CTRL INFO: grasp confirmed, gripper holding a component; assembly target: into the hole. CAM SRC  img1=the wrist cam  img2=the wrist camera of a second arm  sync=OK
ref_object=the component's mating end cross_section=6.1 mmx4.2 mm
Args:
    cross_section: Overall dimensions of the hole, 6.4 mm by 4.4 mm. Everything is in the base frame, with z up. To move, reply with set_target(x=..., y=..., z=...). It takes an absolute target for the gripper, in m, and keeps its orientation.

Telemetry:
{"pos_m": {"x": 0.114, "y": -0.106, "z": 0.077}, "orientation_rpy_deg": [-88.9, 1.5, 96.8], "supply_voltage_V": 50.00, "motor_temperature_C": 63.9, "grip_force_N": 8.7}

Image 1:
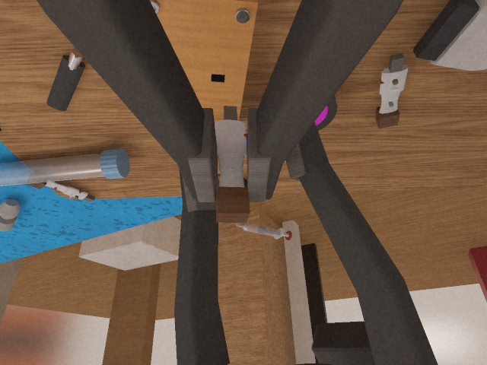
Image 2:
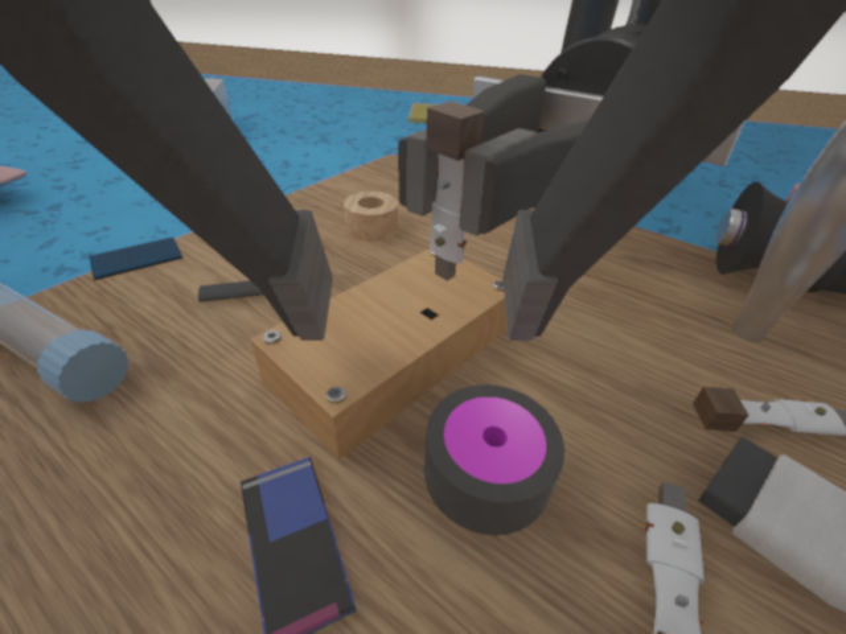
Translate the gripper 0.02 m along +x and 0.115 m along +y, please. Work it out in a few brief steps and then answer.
Now at {"x": 0.114, "y": -0.106, "z": 0.077}
Move by {"x": 0.020, "y": 0.115, "z": 0.000}
x: 0.114 + 0.020 = 0.134
y: -0.106 + 0.115 = 0.009
z: 0.077 + 0.000 = 0.077
Answer: set_target(x=0.134, y=0.009, z=0.077)
